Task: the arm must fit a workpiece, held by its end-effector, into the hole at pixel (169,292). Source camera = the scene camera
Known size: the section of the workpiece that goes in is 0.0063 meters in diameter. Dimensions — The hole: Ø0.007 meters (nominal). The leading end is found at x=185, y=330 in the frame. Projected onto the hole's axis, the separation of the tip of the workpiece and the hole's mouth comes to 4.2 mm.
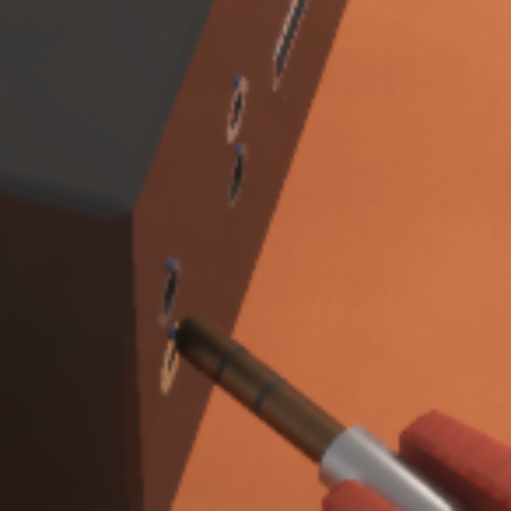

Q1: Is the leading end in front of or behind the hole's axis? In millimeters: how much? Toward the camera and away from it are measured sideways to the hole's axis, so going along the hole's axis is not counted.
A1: Hard to tell from this view: somewhere between 7.0 mm in front and 5.0 mm behind. I'd look again from closer, or from another side.
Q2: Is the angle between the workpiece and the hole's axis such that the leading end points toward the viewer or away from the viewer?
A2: away
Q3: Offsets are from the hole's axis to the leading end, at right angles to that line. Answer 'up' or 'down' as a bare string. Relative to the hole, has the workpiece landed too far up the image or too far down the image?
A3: down
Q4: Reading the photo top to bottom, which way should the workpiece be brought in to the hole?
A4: Toward the top
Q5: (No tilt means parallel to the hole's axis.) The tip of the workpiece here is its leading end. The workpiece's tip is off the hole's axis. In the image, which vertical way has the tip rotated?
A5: Up
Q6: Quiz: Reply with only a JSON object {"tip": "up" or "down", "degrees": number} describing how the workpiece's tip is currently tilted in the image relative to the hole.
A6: {"tip": "up", "degrees": 21}
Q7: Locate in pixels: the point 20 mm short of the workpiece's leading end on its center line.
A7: x=289, y=412
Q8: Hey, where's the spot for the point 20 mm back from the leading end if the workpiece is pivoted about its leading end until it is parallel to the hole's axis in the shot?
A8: x=327, y=365
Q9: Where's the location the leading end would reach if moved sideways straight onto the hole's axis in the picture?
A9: x=198, y=299
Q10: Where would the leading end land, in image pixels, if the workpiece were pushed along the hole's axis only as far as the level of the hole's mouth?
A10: x=155, y=322
